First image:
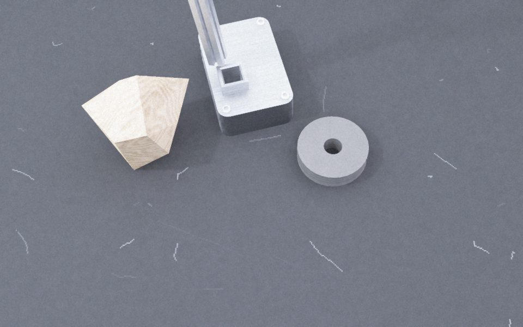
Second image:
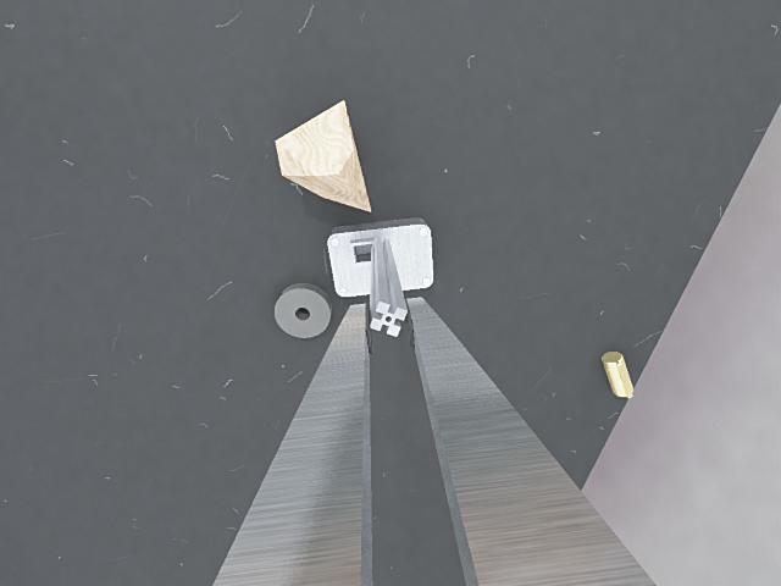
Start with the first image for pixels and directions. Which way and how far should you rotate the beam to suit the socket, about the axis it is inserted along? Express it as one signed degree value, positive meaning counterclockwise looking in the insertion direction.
+27°
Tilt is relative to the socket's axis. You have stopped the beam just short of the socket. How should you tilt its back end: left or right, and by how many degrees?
Right, 5°
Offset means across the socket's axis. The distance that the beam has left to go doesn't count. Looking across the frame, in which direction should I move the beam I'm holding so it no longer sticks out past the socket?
To the right.
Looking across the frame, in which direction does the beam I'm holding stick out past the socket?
To the left.
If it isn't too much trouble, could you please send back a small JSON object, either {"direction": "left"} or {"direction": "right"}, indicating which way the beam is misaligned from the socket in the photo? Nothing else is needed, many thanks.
{"direction": "left"}
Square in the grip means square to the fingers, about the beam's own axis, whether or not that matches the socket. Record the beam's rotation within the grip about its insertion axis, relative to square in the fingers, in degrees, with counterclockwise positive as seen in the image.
-27°
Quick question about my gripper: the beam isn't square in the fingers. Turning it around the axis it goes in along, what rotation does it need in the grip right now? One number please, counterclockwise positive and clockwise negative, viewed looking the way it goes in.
27°
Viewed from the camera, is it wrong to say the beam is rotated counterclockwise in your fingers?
Yes
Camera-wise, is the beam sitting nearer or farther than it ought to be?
farther
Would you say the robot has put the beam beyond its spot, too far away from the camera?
Yes
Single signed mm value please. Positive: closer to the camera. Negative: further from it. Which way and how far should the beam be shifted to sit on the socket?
12
